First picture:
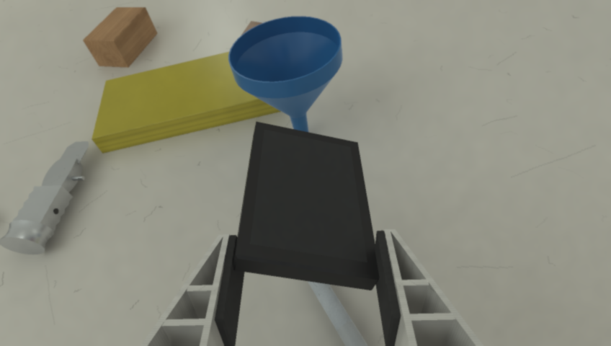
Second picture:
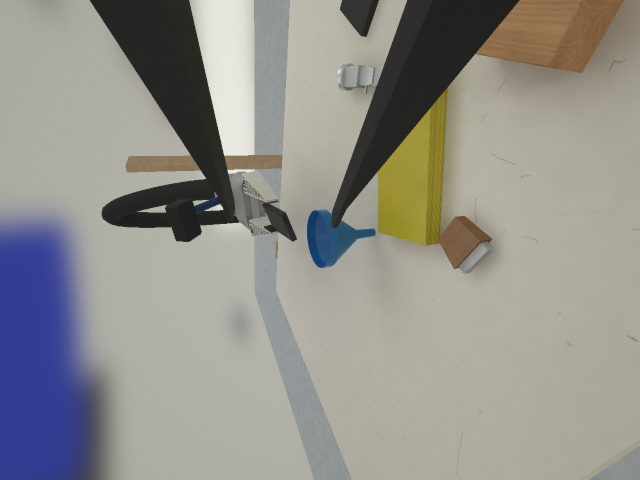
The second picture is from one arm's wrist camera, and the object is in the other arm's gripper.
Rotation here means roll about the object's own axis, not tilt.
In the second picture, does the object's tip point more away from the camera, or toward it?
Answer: Toward

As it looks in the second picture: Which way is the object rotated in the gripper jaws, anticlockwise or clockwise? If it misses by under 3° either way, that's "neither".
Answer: Anticlockwise

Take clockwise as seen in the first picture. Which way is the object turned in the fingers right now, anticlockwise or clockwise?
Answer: Clockwise

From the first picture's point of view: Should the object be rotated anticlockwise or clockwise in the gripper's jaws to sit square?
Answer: Anticlockwise

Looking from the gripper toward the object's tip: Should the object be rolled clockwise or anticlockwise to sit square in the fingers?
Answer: Anticlockwise
